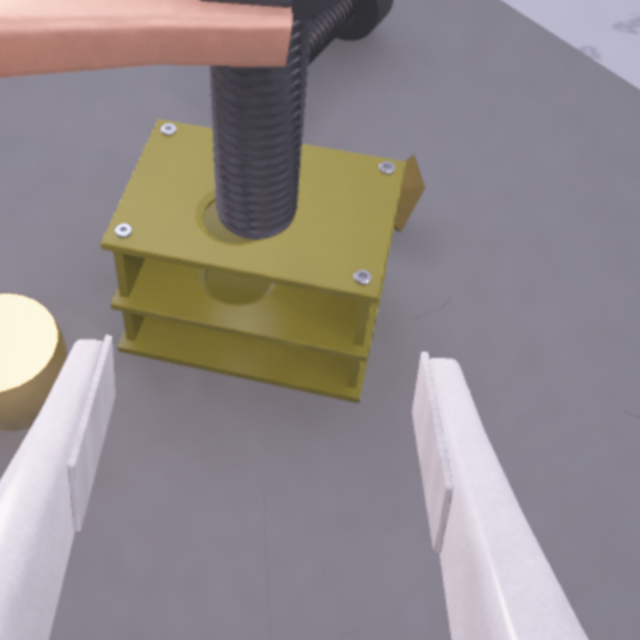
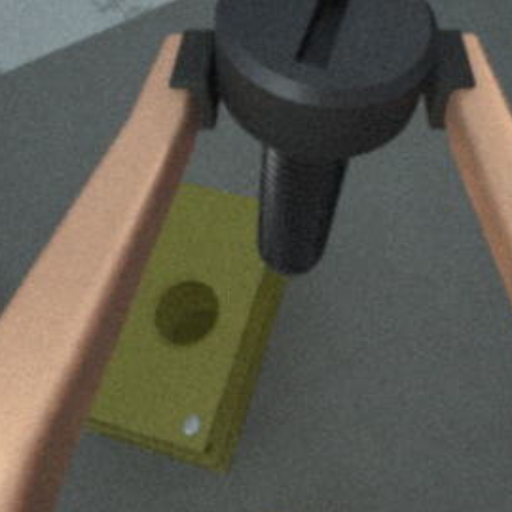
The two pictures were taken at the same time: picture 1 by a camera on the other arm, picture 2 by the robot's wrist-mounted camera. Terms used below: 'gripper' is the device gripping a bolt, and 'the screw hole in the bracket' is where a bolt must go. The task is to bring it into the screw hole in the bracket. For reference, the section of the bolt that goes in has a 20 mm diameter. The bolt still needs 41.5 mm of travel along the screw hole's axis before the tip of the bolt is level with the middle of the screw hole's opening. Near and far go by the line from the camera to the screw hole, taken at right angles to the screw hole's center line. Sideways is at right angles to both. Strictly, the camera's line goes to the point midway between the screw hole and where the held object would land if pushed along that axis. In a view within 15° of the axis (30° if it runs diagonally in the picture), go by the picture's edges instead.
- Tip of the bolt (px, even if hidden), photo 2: [290, 244]
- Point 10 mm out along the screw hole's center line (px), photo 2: [180, 299]
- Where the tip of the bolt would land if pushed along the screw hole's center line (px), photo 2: [296, 296]
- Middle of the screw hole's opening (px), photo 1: [238, 214]
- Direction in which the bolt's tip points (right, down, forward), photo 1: [0.01, 0.54, 0.84]
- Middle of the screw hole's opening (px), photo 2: [186, 309]
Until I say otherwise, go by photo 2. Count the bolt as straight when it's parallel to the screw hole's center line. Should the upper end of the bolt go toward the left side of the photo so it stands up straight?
Yes
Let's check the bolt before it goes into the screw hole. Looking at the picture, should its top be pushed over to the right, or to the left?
Left
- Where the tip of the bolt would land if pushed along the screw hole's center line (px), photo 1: [254, 312]
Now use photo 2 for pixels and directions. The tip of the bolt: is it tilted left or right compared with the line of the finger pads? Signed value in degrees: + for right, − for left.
-6
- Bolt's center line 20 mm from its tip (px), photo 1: [257, 154]
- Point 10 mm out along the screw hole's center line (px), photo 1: [238, 190]
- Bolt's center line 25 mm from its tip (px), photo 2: [297, 202]
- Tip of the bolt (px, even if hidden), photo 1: [256, 208]
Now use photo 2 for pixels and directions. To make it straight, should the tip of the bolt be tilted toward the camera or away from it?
The tip should be tilted 3° toward the camera.
